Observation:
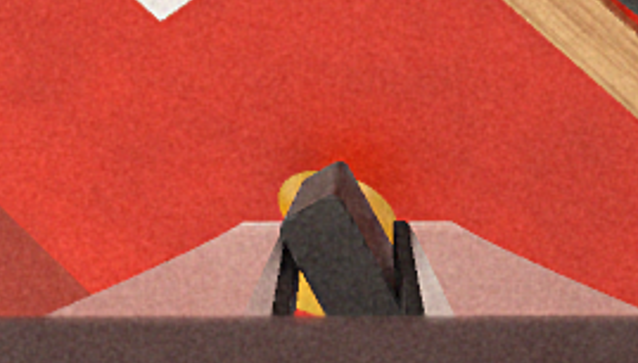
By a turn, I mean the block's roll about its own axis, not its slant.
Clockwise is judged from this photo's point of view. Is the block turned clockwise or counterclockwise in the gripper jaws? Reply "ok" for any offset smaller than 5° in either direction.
Counterclockwise
